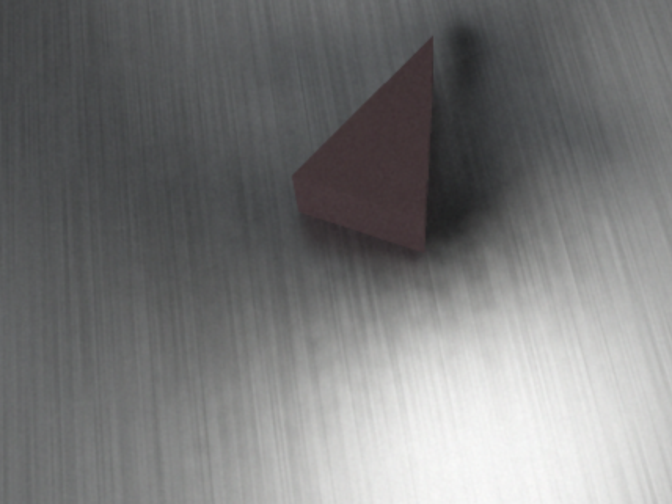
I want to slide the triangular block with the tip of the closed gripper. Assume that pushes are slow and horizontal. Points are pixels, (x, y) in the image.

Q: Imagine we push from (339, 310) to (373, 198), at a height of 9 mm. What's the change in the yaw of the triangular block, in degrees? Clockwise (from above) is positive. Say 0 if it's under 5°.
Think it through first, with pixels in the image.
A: In the image, it goes mostly up.
The center of mass is at (385, 158).
The push's line passes through the center of mass.
Pushing up, through the center of mass, slides it with almost no turn.
Answer: 0
